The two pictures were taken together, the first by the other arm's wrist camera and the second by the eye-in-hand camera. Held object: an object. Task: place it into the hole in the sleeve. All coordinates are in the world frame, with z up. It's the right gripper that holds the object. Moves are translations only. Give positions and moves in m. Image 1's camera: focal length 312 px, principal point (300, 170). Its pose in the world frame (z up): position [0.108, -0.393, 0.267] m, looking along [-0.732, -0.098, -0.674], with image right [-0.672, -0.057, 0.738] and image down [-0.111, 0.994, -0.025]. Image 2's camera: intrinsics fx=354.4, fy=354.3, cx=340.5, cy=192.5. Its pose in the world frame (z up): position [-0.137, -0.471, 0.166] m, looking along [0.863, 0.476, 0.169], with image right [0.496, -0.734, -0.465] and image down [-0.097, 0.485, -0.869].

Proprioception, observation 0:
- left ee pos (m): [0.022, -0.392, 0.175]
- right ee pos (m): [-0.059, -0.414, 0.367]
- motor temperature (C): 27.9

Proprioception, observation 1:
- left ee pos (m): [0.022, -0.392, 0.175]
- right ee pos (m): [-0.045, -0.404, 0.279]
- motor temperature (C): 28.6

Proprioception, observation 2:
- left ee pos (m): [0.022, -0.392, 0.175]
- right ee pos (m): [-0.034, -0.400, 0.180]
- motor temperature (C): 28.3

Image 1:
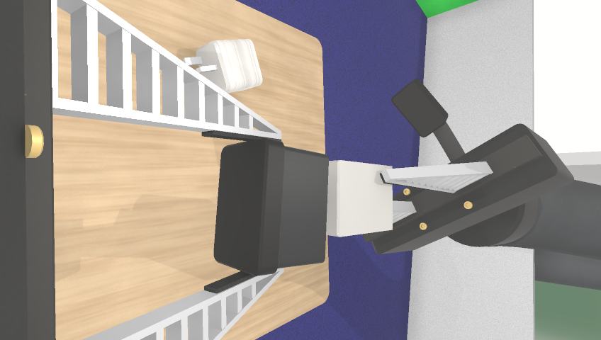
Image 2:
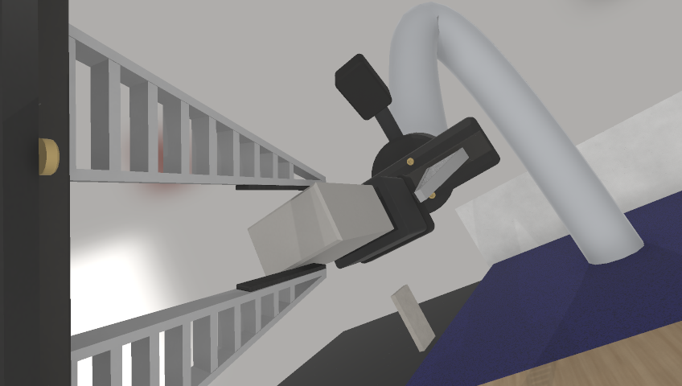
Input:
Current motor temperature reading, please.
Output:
28.3 C
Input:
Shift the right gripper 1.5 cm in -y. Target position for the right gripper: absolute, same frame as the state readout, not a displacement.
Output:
[-0.034, -0.415, 0.180]
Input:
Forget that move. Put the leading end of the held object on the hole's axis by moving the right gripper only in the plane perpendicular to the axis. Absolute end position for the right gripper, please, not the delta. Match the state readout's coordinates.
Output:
[-0.034, -0.396, 0.181]
